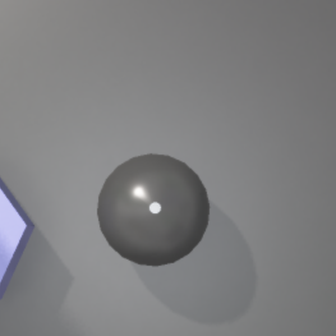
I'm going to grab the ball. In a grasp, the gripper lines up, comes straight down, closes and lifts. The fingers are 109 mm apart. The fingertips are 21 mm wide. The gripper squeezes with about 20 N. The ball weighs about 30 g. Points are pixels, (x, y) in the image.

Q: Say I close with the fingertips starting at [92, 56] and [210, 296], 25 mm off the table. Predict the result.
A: It's held firmly, and lifts cleanly.
